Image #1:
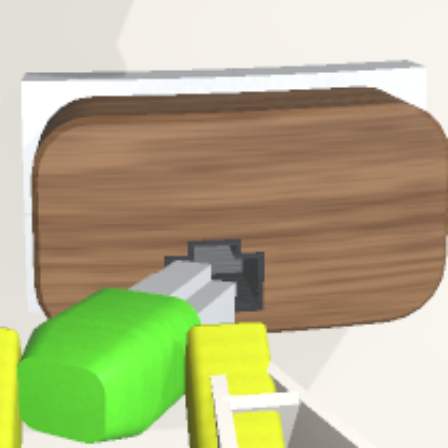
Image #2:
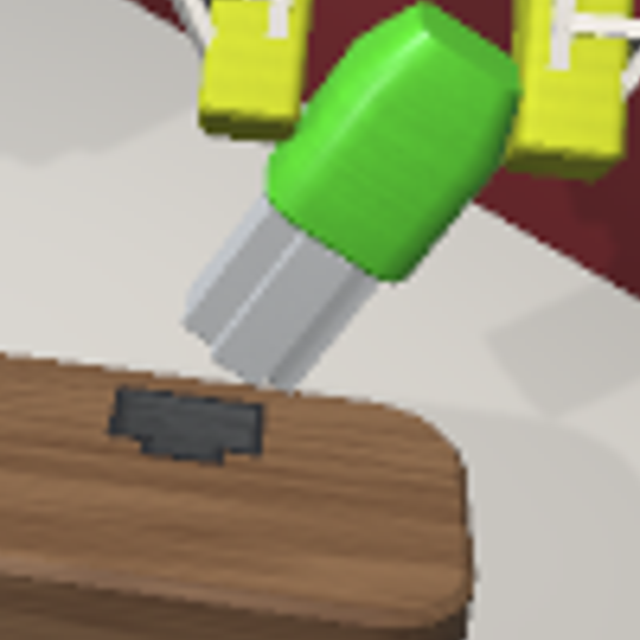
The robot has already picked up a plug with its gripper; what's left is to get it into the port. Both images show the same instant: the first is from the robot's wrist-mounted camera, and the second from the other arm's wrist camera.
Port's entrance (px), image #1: (214, 284)
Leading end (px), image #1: (194, 300)
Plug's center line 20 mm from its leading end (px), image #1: (126, 352)
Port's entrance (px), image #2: (187, 420)
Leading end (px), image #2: (237, 343)
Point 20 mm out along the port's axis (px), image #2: (207, 224)
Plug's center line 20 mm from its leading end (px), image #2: (366, 178)
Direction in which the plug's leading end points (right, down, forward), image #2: [-0.53, 0.77, 0.36]
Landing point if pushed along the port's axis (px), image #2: (227, 432)
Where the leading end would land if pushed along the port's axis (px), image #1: (187, 277)

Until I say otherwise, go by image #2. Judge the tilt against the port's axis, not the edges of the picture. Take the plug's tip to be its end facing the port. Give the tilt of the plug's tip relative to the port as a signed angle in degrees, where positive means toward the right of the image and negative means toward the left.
-28°

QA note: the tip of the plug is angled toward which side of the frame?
Left

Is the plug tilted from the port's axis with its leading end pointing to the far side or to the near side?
Far side

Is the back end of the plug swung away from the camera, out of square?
No

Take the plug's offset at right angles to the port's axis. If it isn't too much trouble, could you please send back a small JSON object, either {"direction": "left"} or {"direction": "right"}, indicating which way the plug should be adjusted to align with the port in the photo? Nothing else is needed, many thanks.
{"direction": "left"}

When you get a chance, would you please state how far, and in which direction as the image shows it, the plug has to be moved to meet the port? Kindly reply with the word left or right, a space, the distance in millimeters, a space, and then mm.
left 3.8 mm

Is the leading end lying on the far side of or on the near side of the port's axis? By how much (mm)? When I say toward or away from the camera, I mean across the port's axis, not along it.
1.3 mm to the near side

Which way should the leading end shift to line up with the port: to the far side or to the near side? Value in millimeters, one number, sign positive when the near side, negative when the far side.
-1.3

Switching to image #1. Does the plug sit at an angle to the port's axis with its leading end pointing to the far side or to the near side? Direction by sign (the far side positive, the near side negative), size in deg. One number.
10

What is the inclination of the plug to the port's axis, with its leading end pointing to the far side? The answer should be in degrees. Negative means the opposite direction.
10
